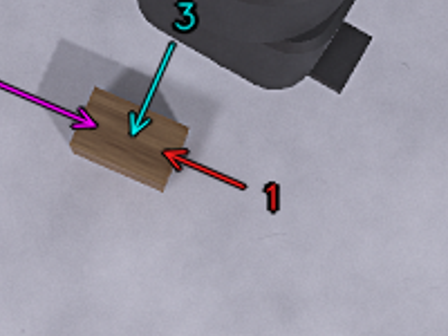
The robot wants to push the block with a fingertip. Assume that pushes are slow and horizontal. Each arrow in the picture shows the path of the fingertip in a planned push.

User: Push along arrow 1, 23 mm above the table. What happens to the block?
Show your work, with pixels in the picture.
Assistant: The push goes from (243, 186) to (165, 152).
In the picture, it goes mostly left.
The center of mass is at (129, 140).
The push's line passes through the center of mass.
Pushing left, through the center of mass, slides it with almost no turn.
Answer: It slides along with almost no turn.
